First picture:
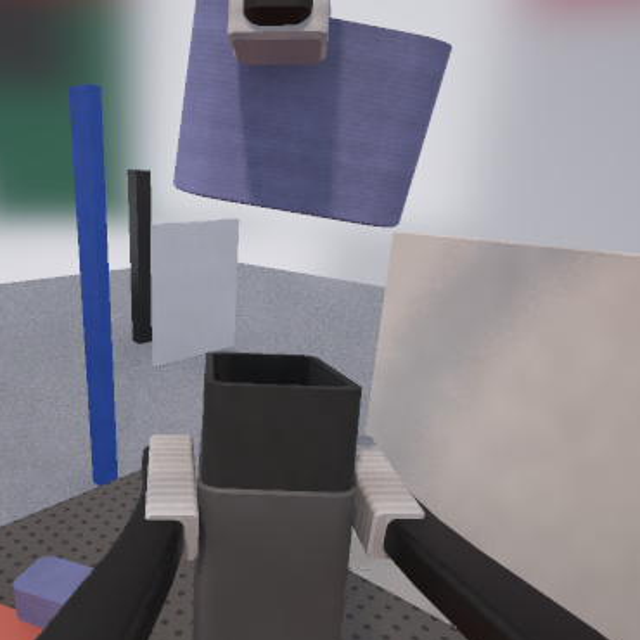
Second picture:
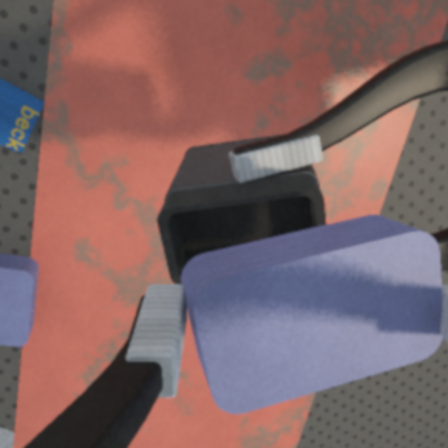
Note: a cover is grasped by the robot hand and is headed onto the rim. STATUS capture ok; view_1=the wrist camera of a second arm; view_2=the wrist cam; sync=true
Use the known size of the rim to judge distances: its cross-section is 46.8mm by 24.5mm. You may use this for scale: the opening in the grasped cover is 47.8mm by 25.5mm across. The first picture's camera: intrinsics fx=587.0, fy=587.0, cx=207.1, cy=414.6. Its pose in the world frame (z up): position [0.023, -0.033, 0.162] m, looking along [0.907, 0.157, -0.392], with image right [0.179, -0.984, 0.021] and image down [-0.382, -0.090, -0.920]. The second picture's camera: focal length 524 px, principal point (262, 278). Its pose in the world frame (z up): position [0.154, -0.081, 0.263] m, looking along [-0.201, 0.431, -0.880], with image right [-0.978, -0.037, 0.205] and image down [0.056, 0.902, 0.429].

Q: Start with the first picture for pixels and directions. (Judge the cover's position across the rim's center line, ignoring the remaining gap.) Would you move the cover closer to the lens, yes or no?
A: No

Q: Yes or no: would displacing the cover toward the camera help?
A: No

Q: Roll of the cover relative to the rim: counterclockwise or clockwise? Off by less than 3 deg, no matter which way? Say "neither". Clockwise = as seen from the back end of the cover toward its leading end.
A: neither

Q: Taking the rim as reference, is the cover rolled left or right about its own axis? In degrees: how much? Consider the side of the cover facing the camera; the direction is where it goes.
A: Right, 1 deg

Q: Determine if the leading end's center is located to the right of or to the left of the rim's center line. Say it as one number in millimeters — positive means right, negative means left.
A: -1.3

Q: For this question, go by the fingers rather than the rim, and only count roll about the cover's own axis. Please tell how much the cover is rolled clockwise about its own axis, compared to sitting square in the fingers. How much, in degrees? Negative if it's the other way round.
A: -11

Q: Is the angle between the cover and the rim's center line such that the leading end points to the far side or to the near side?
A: Far side

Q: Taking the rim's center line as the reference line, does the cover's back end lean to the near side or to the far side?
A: Near side

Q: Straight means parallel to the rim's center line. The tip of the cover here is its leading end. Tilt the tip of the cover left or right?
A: Right
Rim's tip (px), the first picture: (270, 366)
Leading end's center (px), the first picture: (273, 187)
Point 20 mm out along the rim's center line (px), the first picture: (276, 257)
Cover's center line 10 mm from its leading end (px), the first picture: (287, 116)
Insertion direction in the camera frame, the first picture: [-0.04, 0.98, 0.21]
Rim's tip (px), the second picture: (244, 240)
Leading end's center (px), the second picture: (297, 292)
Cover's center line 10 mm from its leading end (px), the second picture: (311, 307)
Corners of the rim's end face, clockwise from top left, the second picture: (154, 210), (323, 188), (330, 268), (172, 288)
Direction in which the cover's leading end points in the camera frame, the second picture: [-0.26, -0.29, 0.92]
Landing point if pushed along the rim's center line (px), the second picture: (288, 243)
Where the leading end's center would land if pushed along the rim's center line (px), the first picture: (262, 376)

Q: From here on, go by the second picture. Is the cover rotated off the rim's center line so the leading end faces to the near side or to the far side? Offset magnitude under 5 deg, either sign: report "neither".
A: Far side

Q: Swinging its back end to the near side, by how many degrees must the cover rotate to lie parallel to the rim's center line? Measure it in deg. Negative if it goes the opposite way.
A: -8
